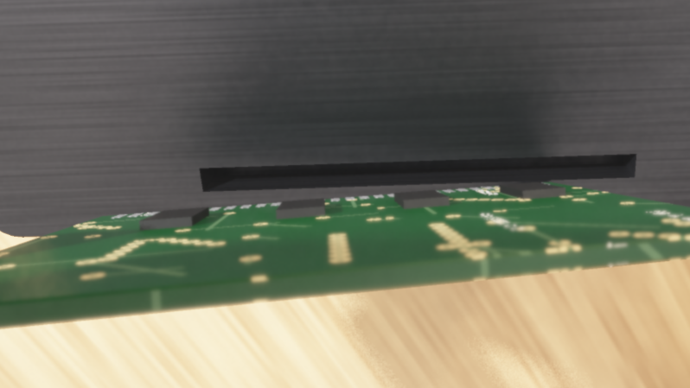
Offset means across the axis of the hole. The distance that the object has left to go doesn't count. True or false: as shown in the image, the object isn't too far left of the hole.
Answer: False
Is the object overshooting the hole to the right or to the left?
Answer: left
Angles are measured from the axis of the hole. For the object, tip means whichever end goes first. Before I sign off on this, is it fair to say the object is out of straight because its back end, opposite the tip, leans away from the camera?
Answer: No
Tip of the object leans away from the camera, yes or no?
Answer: Yes
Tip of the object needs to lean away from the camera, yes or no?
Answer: No
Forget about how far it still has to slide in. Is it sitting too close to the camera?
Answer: No
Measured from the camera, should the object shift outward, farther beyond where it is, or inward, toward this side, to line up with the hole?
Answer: Inward
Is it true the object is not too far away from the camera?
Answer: No
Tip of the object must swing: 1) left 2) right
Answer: 2
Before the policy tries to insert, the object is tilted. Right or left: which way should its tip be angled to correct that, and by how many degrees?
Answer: Right, 5 degrees
